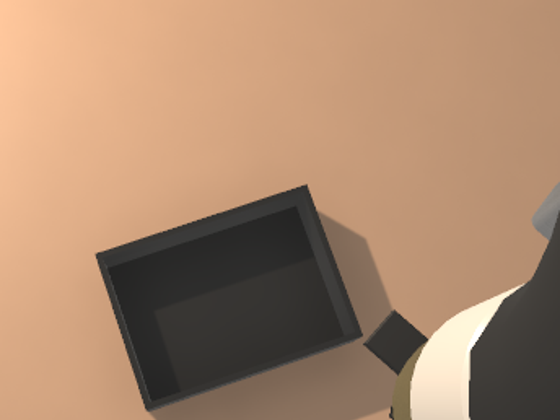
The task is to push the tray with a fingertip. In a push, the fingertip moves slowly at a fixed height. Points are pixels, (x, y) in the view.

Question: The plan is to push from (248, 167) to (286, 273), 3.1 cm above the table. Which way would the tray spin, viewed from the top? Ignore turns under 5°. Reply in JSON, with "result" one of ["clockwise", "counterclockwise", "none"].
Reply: {"result": "clockwise"}

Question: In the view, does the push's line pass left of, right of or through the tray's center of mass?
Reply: Right of it

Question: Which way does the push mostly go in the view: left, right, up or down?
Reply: down
